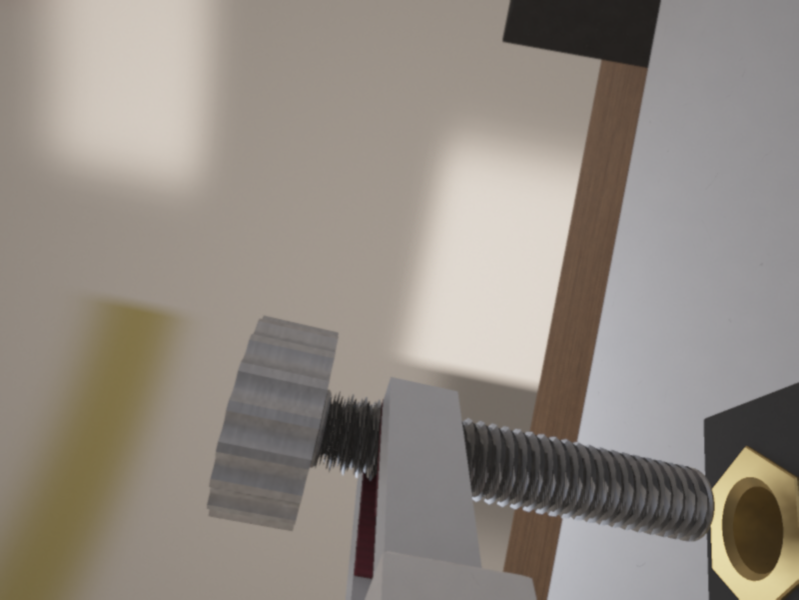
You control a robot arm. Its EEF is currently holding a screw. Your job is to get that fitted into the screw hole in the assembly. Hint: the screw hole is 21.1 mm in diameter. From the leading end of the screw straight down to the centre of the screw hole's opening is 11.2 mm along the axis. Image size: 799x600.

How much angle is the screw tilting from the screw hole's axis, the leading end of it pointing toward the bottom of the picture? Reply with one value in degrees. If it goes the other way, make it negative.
0
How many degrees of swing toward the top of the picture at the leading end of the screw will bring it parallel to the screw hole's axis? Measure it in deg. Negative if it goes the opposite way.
0
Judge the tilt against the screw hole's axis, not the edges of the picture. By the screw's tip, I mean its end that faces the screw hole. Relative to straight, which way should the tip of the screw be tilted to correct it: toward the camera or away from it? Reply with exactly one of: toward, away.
toward
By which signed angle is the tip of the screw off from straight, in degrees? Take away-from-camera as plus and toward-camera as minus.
+10°
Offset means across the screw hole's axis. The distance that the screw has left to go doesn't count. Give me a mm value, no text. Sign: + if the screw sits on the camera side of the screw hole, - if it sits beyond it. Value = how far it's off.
-7.9
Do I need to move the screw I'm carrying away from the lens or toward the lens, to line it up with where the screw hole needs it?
I need to move it toward the lens.
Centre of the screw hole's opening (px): (749, 527)
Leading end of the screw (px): (690, 503)
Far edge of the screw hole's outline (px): (725, 521)
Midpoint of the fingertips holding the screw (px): (404, 435)
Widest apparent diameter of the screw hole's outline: 88 px
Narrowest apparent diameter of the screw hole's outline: 51 px
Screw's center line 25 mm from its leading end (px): (606, 486)
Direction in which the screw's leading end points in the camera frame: [0.96, 0.23, 0.13]
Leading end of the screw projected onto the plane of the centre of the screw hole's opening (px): (732, 512)
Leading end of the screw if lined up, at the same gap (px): (706, 517)
